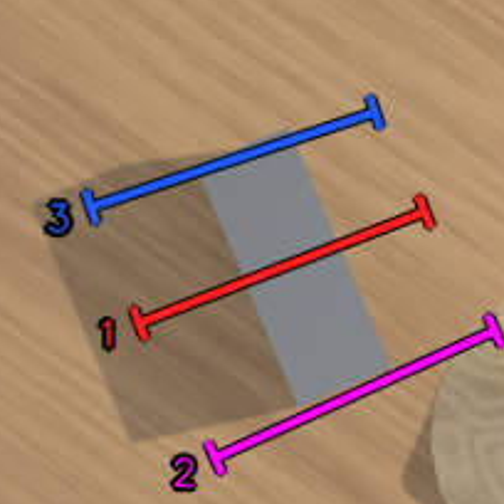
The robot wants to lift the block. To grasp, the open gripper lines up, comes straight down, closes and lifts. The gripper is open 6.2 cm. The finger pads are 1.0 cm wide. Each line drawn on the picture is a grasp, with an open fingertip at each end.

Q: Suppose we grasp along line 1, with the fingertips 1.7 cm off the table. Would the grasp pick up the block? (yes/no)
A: yes
